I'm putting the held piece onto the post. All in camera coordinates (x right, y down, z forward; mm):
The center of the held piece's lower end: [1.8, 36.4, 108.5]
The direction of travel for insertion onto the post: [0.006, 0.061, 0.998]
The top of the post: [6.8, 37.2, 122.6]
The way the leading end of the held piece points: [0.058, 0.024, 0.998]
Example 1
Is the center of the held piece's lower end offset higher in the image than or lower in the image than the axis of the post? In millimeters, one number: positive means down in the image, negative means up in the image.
+0.1
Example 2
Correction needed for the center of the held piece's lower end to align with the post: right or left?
Right
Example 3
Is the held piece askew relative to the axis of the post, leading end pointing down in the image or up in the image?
Up
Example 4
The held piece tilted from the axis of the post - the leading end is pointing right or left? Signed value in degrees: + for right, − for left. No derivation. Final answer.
+3
